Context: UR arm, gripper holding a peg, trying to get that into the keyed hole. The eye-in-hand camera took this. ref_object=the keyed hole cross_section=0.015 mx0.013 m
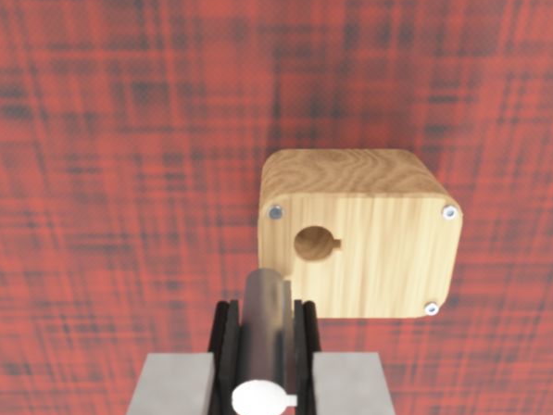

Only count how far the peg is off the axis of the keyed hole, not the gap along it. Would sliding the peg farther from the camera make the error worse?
Yes
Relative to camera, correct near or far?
Near
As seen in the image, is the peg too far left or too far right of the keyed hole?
Too far left
